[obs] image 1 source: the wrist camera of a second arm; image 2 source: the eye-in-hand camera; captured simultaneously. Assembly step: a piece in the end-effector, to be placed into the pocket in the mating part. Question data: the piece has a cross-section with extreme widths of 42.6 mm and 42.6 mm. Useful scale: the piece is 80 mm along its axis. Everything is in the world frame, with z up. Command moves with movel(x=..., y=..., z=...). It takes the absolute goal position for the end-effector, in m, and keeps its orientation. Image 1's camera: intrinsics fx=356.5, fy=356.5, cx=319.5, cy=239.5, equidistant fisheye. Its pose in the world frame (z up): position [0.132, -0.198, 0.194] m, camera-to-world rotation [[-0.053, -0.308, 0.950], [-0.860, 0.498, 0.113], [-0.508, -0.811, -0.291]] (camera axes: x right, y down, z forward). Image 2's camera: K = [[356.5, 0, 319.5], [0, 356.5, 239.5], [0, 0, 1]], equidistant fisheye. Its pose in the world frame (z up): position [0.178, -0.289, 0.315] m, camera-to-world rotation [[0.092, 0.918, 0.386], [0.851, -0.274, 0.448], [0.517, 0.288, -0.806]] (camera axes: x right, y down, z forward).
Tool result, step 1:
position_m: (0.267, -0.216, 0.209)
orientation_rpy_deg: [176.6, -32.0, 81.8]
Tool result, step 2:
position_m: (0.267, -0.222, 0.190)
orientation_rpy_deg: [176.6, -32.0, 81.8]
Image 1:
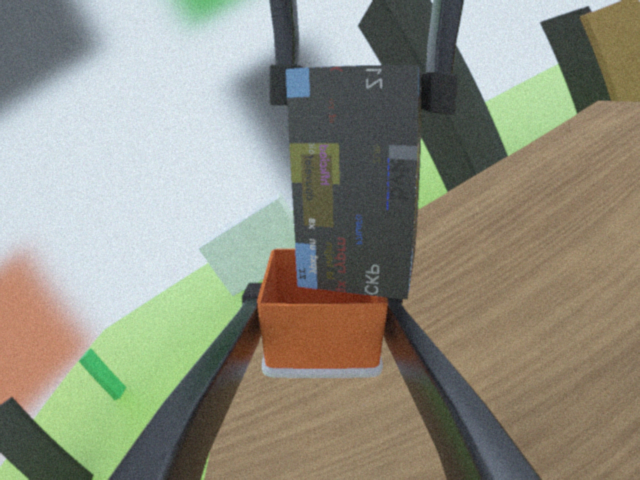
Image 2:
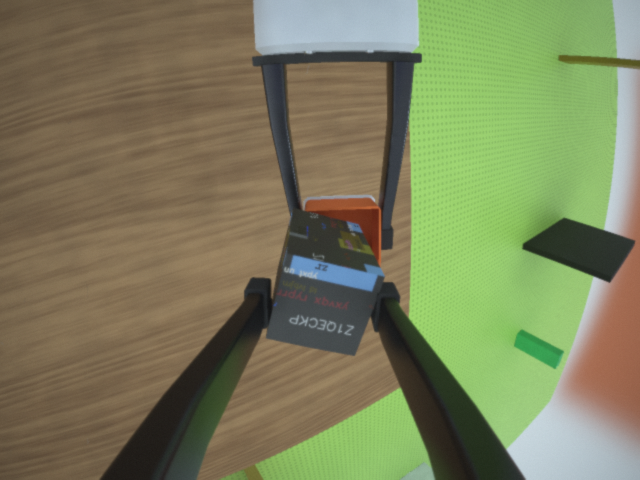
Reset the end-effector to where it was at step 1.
movel(x=0.267, y=-0.216, z=0.209)
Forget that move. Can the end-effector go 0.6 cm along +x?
movel(x=0.273, y=-0.222, z=0.190)
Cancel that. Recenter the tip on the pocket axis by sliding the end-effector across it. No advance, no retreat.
movel(x=0.268, y=-0.207, z=0.199)
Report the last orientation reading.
[176.6, -32.0, 81.8]
